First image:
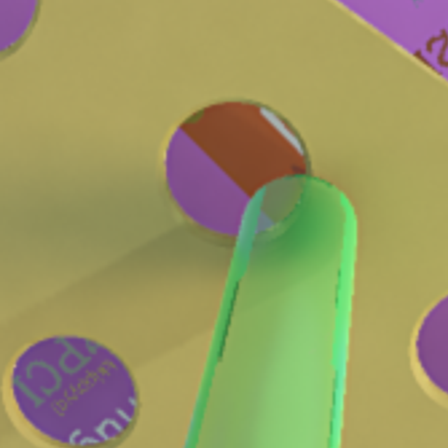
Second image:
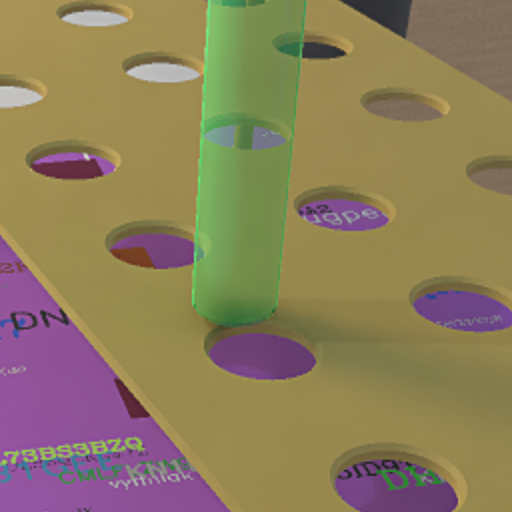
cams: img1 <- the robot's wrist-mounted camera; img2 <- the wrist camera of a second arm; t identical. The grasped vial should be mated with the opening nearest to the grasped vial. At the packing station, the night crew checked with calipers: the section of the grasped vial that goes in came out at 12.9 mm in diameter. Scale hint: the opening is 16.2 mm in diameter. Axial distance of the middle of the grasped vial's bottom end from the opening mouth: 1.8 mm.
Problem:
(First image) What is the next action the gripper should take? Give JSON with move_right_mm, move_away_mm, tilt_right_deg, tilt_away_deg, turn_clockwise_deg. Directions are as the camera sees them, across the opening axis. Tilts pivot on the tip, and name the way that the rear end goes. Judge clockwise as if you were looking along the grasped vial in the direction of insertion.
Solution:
{"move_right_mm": -8.8, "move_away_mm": -3.1, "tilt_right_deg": -1, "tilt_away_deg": 0, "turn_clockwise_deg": 0}
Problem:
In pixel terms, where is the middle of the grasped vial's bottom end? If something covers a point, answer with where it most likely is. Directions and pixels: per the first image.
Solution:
(299, 226)
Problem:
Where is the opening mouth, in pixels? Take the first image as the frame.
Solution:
(233, 174)
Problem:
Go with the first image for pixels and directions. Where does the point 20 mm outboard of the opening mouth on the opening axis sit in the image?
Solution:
(209, 242)
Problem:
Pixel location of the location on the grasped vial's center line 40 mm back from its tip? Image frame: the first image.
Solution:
(271, 394)
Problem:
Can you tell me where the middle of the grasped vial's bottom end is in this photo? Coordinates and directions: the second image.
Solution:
(234, 308)
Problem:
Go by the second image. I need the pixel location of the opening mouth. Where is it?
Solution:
(263, 347)
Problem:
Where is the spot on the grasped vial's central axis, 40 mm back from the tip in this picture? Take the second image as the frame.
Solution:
(254, 36)
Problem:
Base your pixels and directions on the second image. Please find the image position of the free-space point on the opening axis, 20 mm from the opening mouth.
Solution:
(277, 221)
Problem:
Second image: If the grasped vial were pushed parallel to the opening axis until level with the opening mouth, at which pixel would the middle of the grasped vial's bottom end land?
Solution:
(233, 318)
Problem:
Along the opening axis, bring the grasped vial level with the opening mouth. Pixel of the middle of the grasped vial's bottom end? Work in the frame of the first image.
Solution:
(300, 220)
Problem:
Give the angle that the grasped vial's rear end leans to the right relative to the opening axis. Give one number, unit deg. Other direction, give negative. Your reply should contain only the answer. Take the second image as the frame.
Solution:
-1.1
